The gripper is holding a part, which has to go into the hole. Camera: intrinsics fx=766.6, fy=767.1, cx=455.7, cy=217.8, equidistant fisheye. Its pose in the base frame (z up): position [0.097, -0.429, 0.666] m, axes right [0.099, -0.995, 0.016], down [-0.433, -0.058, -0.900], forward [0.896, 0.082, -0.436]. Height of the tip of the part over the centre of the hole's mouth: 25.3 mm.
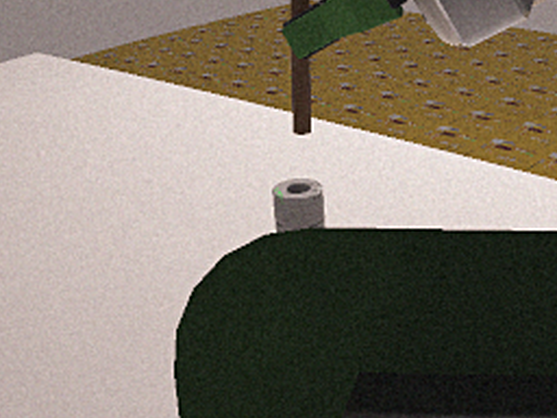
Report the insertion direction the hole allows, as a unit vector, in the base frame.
[0.00, 0.00, -1.00]
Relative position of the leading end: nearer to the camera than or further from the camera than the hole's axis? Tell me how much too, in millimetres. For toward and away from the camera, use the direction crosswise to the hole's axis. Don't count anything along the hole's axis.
Hard to tell from this view: somewhere between 7.0 mm nearer and 3.0 mm further. I'd look again from closer, or from another side.
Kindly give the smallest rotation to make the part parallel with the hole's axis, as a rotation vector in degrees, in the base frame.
[-1, -2, 0]
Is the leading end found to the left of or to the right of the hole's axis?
Right
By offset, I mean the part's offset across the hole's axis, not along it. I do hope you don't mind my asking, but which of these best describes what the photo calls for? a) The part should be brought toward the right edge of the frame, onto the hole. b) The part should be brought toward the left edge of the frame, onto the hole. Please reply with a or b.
b
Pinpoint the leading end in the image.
x=302, y=131
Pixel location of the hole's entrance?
x=297, y=188
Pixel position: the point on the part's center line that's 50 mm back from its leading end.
x=300, y=10
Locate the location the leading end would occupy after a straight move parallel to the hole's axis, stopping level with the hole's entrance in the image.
x=305, y=188
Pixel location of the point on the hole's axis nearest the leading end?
x=293, y=131
